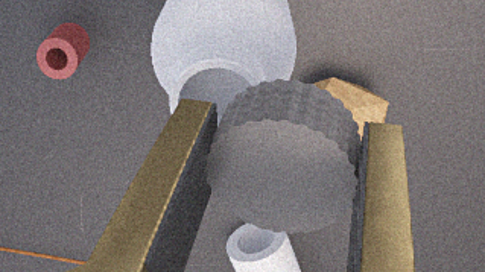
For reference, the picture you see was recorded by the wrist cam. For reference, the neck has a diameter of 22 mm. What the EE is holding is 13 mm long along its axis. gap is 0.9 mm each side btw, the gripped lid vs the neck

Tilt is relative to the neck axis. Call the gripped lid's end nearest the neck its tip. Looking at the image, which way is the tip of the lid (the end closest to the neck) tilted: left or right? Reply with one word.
right
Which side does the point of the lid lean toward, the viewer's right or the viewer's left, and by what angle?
The viewer's right, 12°
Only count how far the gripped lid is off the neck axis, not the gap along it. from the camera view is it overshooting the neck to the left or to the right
to the right
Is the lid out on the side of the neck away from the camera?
Yes
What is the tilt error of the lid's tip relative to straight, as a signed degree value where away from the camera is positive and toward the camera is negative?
-9°
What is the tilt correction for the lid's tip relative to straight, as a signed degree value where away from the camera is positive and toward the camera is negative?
+9°
